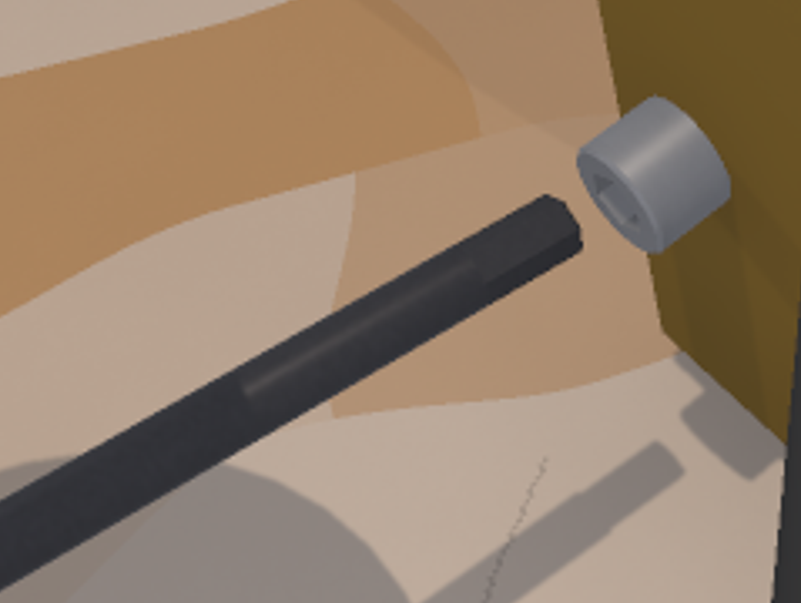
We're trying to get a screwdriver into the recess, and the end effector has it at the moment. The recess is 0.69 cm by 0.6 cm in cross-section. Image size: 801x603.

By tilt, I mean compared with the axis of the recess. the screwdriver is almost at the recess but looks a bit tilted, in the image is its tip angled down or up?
its tip is angled down.

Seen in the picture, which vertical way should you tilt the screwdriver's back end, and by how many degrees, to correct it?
Down, 6.8°

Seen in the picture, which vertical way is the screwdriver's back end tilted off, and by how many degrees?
Up, 6.8°

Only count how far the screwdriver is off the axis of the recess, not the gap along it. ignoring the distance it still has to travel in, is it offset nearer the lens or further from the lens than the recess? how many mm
further from the lens, 2 mm

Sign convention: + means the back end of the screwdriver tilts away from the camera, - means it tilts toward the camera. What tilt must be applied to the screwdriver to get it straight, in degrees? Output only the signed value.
+2.1

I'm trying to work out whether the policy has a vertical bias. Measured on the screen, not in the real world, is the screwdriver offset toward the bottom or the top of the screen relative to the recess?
Top

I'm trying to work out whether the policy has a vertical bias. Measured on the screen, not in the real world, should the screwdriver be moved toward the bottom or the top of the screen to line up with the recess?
Bottom

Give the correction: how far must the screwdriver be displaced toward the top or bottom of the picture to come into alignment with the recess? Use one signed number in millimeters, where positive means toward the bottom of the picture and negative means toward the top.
+1 mm
